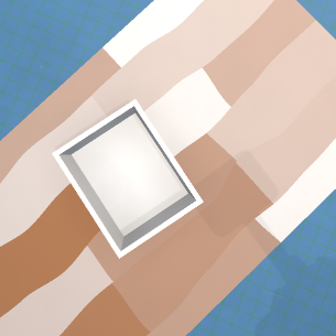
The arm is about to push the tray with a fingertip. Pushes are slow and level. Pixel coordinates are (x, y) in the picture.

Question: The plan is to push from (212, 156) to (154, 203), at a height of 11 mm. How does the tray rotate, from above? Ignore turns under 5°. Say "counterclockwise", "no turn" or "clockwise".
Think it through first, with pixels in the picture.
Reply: In the picture, it goes mostly left.
The center of mass is at (128, 175).
The push's line passes below the center of mass.
Pushing left, below the center of mass, turns it clockwise.
Answer: clockwise
